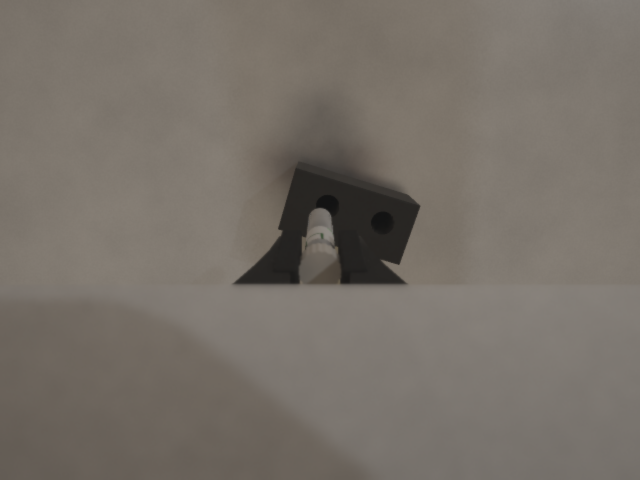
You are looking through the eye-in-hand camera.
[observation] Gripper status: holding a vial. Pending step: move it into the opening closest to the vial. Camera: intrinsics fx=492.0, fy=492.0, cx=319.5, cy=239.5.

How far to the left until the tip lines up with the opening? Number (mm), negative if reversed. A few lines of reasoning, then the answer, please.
Tip at (320, 218), opening at (327, 206)
Gap along the axis ≈ 26.8 mm
Pushed straight in, it lands at (320, 206)
Its miss has a component of 7.6 px to the left
Scale that way ≈ 2.34 px/mm
Offset = 7.6 / 2.34 = 3.2 mm
Answer: -3.2
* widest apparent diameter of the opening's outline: 24 px
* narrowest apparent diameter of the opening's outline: 23 px
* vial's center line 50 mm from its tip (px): (320, 255)
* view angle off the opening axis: 10°
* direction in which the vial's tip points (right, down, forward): [0.00, -0.24, 0.97]
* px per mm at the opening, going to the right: 2.3
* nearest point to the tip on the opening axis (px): (328, 219)
